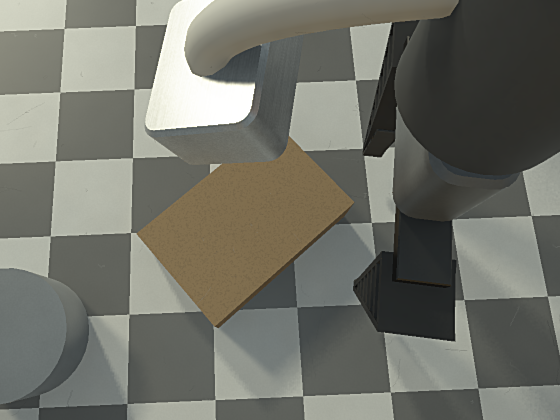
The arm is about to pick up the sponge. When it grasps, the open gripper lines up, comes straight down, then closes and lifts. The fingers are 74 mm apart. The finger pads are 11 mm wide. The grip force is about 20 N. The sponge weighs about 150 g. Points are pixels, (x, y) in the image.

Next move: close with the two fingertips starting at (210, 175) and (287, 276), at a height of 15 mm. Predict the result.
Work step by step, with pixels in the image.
Way in: clear.
The fingers overlap it by 13 mm from their tips.
Width at the pads: 66 mm
Once gripped, the pads press on it about 5° from head-on.
Weight: about 150 g
Center of mass: (246, 224), 1 mm horizontally from the middle of where it's gripped
The pads can hold that.
Answer: It's held firmly, and lifts cleanly.
